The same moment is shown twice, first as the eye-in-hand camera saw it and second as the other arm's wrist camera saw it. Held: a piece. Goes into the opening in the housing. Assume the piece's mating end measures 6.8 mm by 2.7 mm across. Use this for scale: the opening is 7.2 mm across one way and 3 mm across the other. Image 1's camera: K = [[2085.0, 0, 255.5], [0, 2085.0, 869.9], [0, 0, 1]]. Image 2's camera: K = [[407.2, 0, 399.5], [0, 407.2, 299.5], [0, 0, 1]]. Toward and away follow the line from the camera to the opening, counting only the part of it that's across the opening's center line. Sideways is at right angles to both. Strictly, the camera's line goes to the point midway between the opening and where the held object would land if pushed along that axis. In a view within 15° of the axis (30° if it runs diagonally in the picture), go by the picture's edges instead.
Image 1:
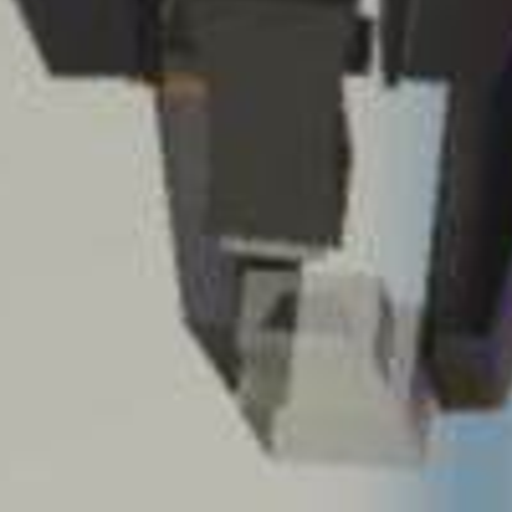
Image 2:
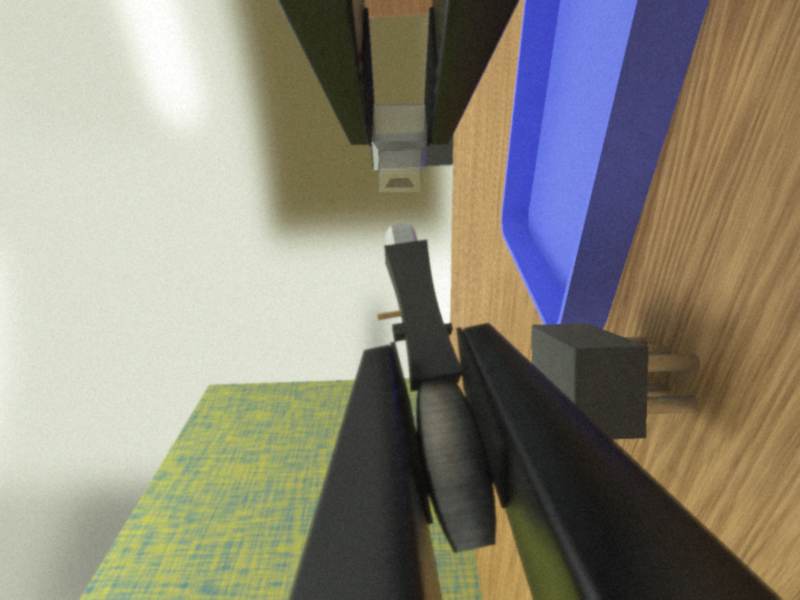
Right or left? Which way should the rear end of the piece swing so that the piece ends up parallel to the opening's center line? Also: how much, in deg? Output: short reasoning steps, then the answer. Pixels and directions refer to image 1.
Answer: Tip at [276, 237]
20 mm back along its center line: [276, 89]
If it were straight, that would be at [214, 92]
The difference has a component of 58.1 px right
At about 18.14 px/mm, that's 58.1 / 18.14 = 3.2 mm
Its rear end leans asin(3.2 / 20) = 9° that way, so its tip points left
Final answer: Left, 9°
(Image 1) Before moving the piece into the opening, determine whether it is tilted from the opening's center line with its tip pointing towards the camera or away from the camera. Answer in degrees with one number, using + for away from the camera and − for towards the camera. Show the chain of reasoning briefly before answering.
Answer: Tip at [276, 237]
20 mm back along its center line: [276, 89]
If it were straight, that would be at [214, 92]
The difference has a component of 22.3 px towards the camera
At about 16.62 px/mm, that's 22.3 / 16.62 = 1.3 mm
Its rear end leans asin(1.3 / 20) = 4° that way, so its tip points away from the camera
Final answer: 4
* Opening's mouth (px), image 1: [309, 311]
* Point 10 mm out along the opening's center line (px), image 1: [285, 256]
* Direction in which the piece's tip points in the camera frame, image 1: [0.01, 0.11, 0.99]
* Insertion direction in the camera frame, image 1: [0.18, 0.11, 0.98]
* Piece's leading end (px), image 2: [400, 227]
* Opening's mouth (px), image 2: [399, 183]
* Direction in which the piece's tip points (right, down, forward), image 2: [-0.18, -0.85, 0.50]
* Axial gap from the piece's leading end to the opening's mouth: 13.3 mm
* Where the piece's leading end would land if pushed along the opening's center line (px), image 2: [399, 183]
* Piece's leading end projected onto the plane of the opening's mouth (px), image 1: [308, 312]
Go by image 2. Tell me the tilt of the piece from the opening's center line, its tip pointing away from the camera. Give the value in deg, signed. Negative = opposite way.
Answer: 1
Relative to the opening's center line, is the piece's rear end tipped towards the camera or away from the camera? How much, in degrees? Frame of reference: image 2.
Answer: Towards, 1°
